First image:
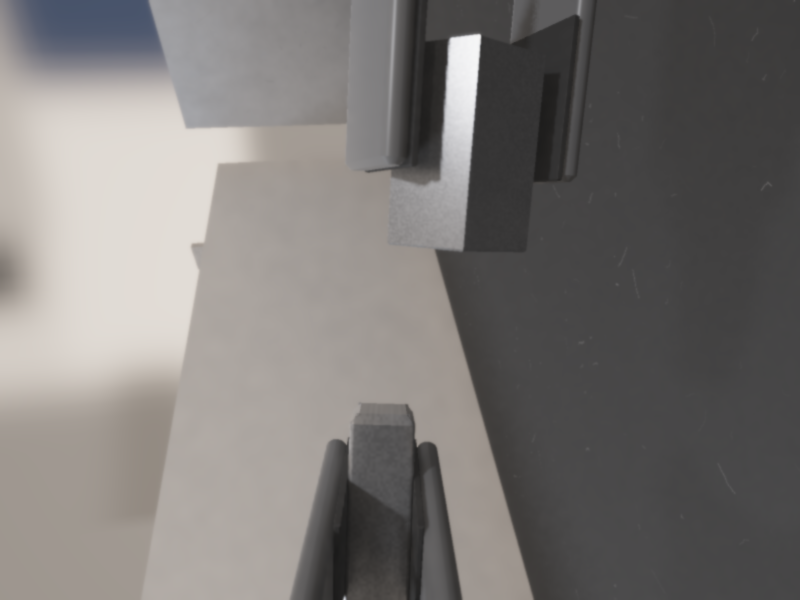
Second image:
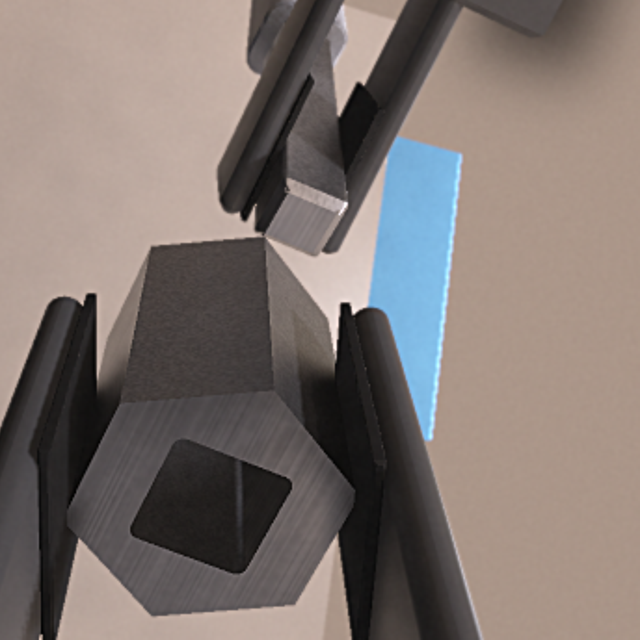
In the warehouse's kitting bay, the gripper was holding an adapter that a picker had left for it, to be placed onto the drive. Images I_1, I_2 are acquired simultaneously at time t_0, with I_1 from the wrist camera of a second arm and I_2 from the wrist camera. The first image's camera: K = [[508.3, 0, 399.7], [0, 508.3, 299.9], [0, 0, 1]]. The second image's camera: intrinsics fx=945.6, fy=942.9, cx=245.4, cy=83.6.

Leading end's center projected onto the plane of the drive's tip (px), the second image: (230, 198)
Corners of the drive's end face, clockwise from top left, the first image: (358, 402), (408, 403), (410, 415), (355, 413)
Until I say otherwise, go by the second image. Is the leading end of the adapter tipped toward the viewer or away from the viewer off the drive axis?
Away
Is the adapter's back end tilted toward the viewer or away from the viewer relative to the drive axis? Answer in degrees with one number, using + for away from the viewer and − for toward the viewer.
-9
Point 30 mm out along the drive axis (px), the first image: (390, 211)
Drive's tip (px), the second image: (300, 223)
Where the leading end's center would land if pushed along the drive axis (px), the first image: (446, 409)
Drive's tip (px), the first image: (383, 408)
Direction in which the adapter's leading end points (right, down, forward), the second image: [-0.01, -0.28, 0.96]
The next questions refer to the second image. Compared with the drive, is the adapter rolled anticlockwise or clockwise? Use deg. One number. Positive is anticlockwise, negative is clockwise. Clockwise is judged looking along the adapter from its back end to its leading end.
0
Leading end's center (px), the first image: (452, 246)
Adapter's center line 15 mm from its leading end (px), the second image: (214, 415)
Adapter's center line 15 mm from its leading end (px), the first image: (459, 144)
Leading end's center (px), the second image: (217, 326)
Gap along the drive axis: 25.1 mm
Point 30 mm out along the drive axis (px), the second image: (304, 388)
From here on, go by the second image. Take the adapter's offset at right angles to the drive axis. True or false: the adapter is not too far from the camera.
True
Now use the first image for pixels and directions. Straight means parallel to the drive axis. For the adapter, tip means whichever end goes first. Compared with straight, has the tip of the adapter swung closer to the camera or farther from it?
farther
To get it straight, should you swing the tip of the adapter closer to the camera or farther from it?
closer
